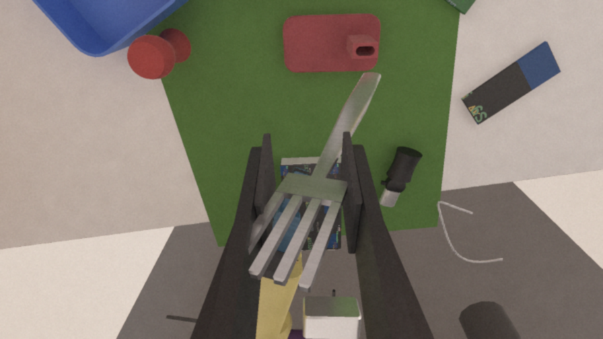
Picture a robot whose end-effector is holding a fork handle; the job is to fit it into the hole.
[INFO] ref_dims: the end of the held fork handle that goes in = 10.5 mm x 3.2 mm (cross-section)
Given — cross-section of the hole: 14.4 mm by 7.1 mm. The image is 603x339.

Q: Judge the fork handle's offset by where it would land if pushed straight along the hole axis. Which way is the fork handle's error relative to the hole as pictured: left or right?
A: Left
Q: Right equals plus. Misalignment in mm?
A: -6.2 mm
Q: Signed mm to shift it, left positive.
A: -6.2 mm
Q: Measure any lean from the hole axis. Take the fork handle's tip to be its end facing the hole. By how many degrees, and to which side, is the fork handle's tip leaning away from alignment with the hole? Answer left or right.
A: 18.0 degrees, right
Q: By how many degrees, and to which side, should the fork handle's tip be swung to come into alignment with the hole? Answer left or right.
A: 18.0 degrees, left
